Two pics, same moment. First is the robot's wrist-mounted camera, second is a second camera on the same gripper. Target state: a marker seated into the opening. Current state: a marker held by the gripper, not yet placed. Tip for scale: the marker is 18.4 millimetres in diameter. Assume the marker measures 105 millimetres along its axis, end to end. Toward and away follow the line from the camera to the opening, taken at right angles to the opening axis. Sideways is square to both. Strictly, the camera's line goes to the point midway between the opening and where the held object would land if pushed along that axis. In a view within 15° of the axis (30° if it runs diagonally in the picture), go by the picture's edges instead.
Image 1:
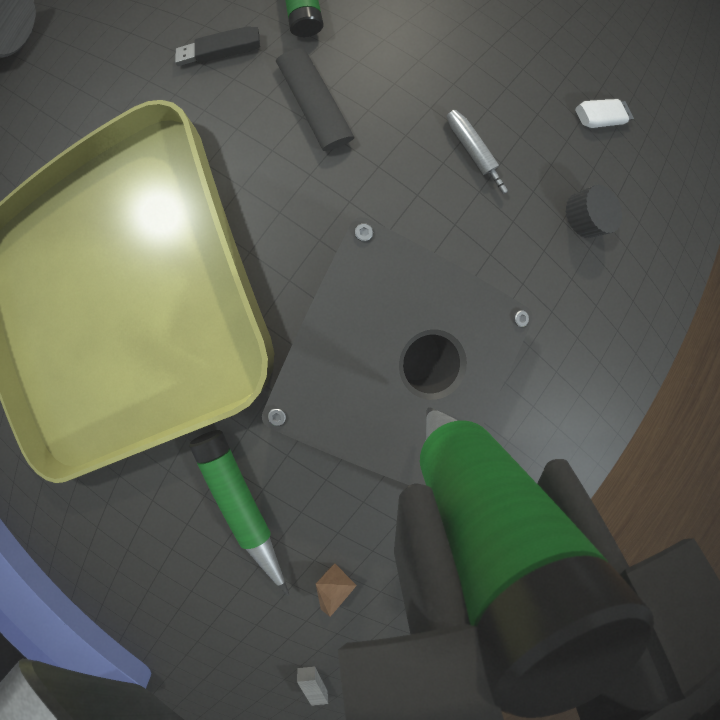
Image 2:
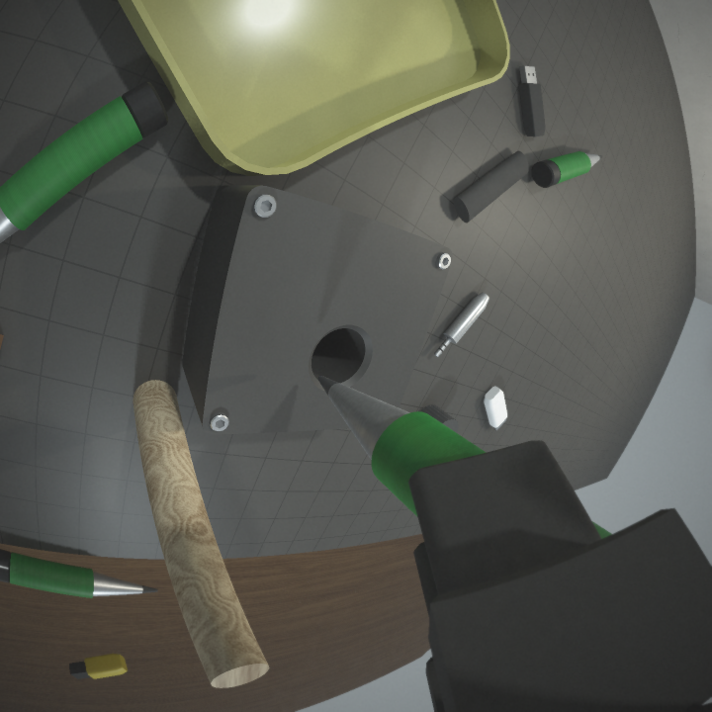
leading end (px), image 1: (429, 409)
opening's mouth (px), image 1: (433, 365)
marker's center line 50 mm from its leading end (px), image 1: (464, 468)
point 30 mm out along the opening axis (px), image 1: (462, 379)
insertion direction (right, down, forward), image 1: [-0.11, -0.14, 0.98]
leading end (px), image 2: (320, 378)
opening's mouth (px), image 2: (341, 359)
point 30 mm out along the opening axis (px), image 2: (391, 401)
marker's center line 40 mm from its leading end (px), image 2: (396, 440)
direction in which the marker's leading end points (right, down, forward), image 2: [-0.52, -0.32, 0.79]
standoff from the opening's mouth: 11.5 mm
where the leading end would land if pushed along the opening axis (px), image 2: (305, 362)
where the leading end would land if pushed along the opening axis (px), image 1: (421, 401)
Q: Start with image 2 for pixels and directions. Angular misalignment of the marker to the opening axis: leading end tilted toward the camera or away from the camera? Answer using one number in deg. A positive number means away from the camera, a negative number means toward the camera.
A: +6
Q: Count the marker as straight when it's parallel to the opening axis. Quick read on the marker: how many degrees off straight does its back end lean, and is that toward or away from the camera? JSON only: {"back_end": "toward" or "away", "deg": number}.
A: {"back_end": "toward", "deg": 6}
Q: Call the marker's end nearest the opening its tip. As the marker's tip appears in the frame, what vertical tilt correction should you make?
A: Tip tilted up
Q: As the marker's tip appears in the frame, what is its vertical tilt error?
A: Tip tilted down
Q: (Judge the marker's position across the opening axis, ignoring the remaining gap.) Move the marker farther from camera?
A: Yes
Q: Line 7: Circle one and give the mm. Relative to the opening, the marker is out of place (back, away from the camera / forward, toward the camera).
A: Forward, toward the camera, 11.1 mm
